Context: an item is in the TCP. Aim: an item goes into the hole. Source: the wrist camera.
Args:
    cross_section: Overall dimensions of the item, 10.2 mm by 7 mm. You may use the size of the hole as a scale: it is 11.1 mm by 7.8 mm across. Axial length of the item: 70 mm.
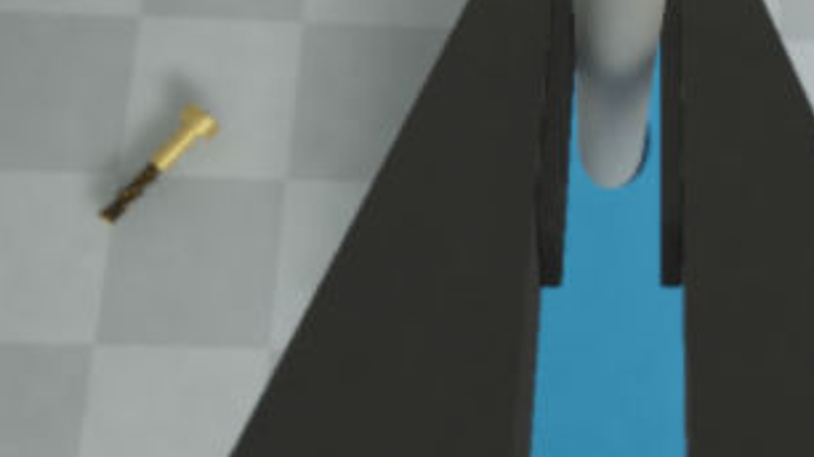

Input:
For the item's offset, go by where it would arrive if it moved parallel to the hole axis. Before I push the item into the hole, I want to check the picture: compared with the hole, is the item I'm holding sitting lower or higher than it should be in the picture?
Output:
lower
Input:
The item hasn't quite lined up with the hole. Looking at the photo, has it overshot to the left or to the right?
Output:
It has overshot to the left.
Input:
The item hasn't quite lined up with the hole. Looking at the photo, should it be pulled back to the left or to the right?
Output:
It should be pulled back to the right.
